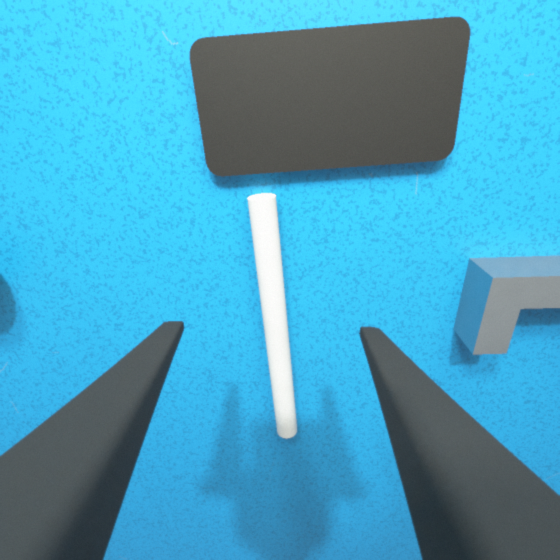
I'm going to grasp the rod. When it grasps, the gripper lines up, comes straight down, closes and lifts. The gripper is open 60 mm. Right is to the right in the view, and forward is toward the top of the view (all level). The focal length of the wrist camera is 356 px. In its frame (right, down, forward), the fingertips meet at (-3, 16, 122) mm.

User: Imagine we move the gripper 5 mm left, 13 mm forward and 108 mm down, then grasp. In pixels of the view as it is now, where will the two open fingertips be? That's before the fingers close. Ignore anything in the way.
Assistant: (216, 204) and (316, 208)

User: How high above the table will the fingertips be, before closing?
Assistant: 5 mm

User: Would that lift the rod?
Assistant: Yes
